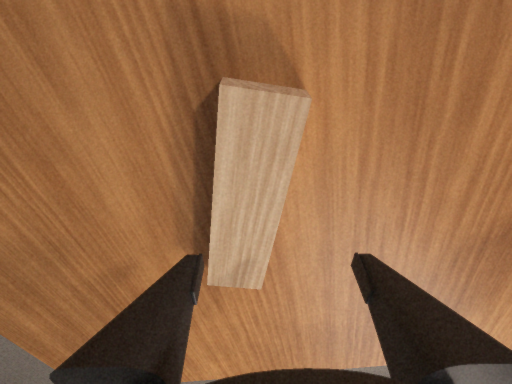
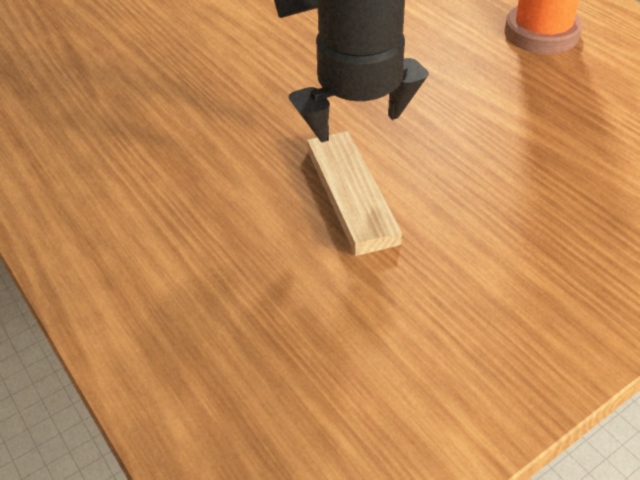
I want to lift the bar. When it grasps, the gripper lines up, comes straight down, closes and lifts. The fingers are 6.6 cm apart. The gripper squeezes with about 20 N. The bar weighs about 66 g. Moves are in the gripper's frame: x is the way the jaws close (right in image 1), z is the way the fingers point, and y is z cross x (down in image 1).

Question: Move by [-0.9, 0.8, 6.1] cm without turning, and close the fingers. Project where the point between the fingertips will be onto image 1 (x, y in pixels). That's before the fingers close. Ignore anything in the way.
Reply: [257, 194]

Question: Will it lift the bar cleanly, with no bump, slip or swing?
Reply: Yes.
